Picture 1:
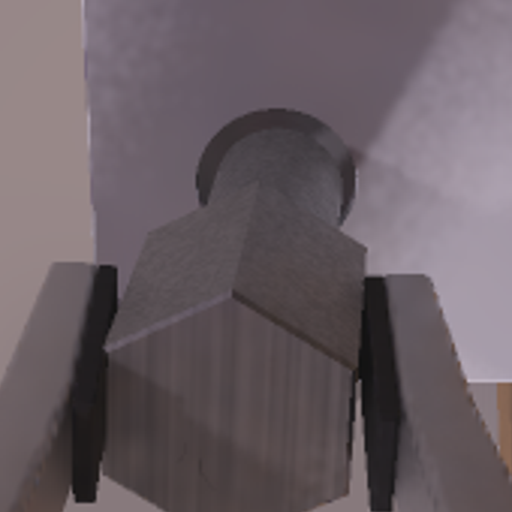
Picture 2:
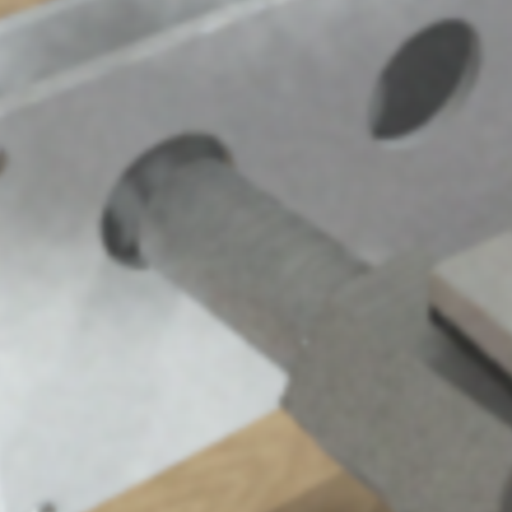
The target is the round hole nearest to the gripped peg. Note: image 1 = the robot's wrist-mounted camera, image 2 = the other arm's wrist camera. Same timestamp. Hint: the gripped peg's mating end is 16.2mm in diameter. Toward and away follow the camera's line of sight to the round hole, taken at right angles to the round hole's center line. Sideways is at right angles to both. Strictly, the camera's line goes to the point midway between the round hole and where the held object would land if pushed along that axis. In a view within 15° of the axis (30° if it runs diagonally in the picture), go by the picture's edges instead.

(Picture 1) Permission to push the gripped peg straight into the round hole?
No. Swing the gripped peg's back end 5 degrees right and 4 degrees away from the camera, pivoting on its tip. Then slide it straight in.
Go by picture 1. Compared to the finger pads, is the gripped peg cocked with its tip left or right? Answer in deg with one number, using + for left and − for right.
-5
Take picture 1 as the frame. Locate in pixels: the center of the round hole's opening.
[276, 183]
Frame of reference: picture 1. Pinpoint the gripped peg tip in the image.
[279, 184]
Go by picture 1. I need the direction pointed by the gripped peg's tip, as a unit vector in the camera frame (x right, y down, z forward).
[0.10, -0.38, 0.92]
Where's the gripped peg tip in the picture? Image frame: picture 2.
[182, 210]
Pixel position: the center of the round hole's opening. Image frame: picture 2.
[169, 202]
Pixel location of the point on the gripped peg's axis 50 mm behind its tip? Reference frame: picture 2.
[464, 420]
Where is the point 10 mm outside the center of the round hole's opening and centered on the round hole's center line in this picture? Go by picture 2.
[213, 245]
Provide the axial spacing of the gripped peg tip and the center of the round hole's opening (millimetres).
1.9 mm
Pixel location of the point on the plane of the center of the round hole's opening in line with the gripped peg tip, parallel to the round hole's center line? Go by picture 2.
[174, 202]
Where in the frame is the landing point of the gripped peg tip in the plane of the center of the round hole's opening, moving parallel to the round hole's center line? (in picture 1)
[279, 178]
